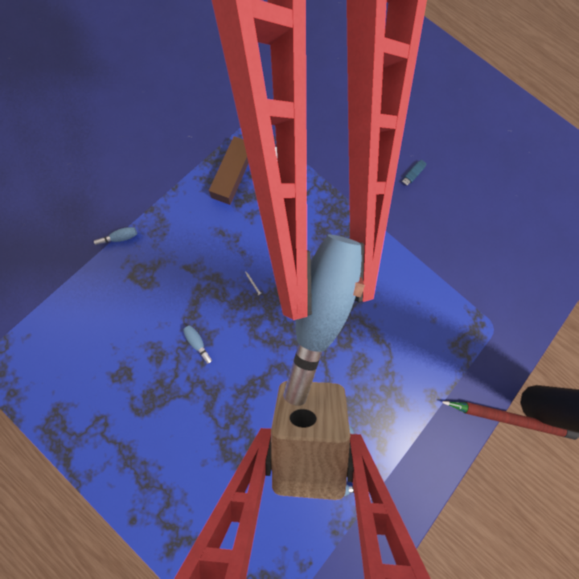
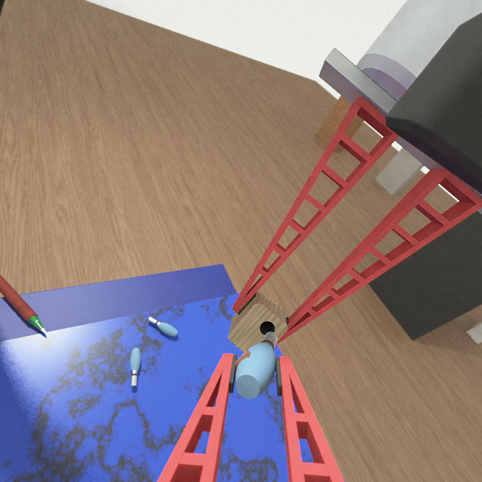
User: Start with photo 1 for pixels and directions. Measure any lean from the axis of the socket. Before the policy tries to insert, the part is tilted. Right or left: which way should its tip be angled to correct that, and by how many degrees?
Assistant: Right, 14 degrees

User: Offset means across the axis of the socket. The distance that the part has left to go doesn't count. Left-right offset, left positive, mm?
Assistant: 2 mm

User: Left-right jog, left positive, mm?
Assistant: -2 mm

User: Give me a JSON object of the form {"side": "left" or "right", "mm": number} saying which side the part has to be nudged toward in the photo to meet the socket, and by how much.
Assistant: {"side": "right", "mm": 2}
